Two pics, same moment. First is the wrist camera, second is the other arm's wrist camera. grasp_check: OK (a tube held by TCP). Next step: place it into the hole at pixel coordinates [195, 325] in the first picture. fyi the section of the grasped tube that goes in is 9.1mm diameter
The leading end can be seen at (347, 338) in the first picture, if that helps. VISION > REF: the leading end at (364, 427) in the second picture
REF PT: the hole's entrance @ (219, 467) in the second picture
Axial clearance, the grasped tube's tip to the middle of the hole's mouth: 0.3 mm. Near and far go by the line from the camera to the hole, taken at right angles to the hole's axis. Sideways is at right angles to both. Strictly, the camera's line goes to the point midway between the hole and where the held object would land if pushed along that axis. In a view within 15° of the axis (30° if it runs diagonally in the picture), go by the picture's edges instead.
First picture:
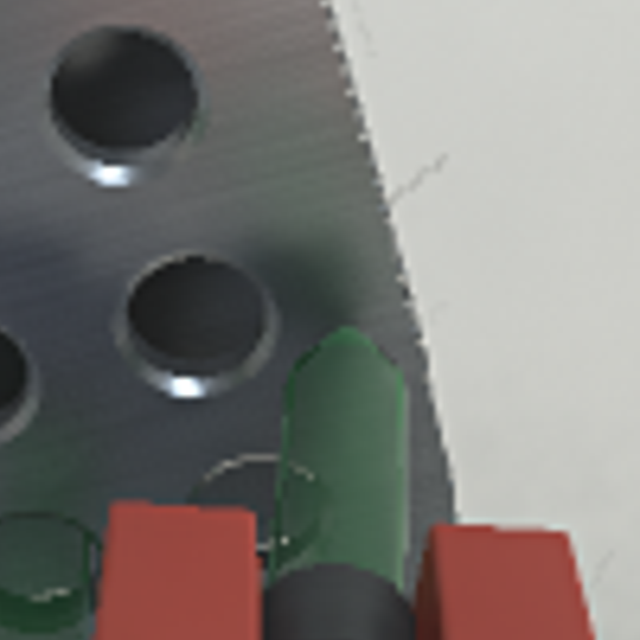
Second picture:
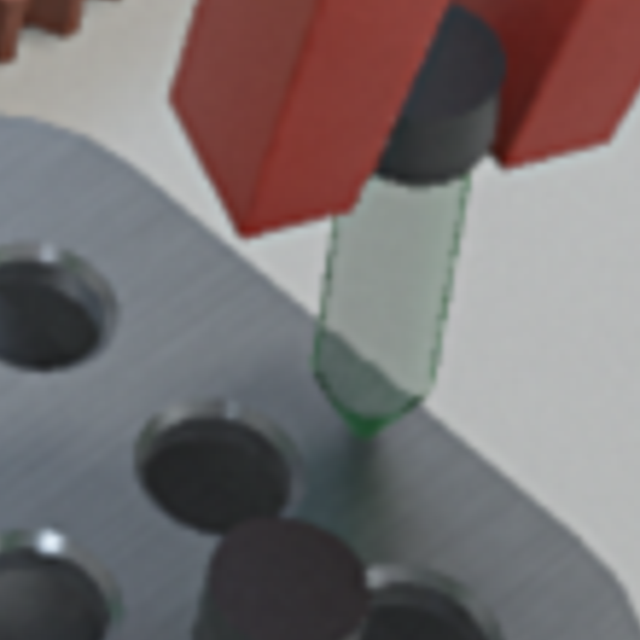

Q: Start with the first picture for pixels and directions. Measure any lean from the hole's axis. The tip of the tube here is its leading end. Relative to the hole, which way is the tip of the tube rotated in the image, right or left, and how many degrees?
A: Right, 6 degrees
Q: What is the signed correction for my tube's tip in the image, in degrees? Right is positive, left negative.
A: -6°
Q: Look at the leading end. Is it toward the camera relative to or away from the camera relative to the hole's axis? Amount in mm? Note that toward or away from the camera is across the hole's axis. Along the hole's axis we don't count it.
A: Away, 2.4 mm
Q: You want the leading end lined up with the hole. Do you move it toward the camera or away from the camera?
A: Toward
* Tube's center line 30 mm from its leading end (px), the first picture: (336, 564)
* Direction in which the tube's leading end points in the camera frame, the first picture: [0.21, -0.52, 0.83]
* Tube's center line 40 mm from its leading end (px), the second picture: (417, 102)
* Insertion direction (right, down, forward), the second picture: [0.00, 0.68, 0.74]
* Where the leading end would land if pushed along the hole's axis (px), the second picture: (363, 429)
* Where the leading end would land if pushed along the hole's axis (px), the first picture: (347, 337)
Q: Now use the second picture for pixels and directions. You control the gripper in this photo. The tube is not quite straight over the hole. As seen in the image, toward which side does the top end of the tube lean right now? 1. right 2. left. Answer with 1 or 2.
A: 2
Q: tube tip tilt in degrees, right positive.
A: 4
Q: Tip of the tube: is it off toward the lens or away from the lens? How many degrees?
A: Away from the lens, 4°
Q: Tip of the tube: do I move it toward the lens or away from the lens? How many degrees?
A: Toward the lens, 4°
